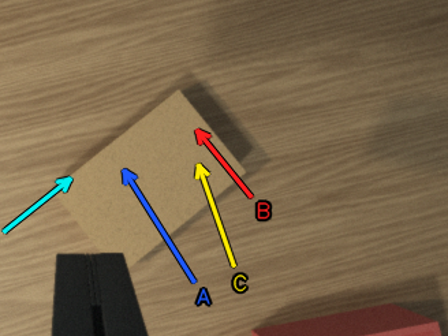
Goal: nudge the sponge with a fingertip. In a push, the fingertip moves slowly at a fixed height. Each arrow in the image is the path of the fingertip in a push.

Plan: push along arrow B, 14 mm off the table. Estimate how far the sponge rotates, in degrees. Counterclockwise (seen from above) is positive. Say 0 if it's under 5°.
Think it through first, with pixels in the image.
The push goes from (250, 196) to (197, 131).
In the image, it goes mostly up.
The center of mass is at (145, 180).
The push's line passes right of the center of mass.
Pushing up, right of the center of mass, turns it counterclockwise.
Answer: 34
